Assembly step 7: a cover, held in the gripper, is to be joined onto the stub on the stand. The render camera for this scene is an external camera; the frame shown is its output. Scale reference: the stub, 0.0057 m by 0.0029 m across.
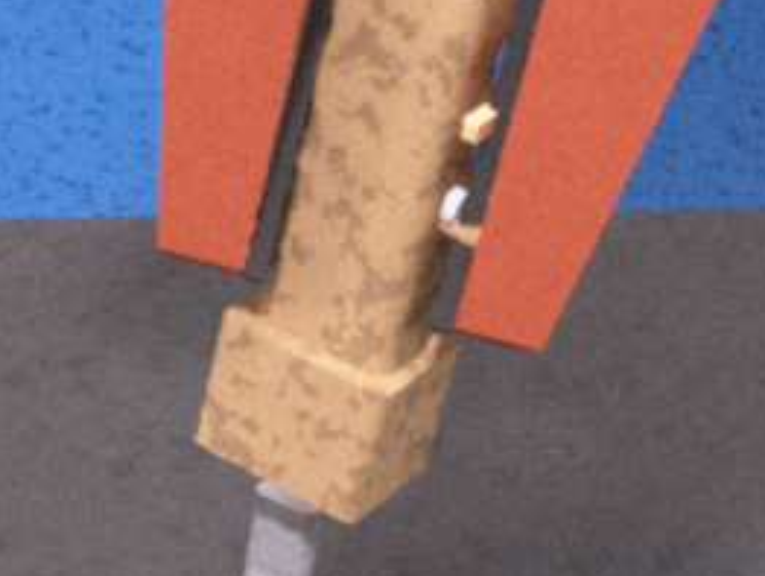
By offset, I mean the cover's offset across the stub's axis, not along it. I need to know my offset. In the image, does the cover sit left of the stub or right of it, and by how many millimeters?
Right of it, 1.1 mm
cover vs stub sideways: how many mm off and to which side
1.1 mm, right
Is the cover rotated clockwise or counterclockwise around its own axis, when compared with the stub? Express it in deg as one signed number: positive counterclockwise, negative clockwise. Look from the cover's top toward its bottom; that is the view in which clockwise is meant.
1
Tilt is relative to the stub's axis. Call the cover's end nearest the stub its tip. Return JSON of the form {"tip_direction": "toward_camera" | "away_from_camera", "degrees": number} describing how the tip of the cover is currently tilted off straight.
{"tip_direction": "away_from_camera", "degrees": 3}
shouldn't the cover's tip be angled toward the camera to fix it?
yes
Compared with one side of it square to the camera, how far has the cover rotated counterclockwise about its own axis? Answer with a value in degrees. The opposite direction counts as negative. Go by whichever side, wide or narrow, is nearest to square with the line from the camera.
-24
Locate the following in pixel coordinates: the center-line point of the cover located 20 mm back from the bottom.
[365, 236]
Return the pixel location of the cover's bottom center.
[310, 455]
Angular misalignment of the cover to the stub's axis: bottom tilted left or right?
left
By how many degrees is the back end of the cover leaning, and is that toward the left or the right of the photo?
5°, toward the right.
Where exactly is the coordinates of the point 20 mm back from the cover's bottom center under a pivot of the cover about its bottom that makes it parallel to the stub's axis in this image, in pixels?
[345, 226]
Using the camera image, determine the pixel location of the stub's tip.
[290, 496]
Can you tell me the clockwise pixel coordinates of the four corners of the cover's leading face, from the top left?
[191, 443], [272, 386], [428, 467], [350, 529]
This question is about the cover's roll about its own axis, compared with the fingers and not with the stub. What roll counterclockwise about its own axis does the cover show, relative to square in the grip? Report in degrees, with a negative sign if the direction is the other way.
-22
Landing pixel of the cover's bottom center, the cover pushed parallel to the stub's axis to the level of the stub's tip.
[303, 502]
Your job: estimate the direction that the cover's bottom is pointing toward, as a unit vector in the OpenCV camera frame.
[-0.17, 0.80, 0.58]
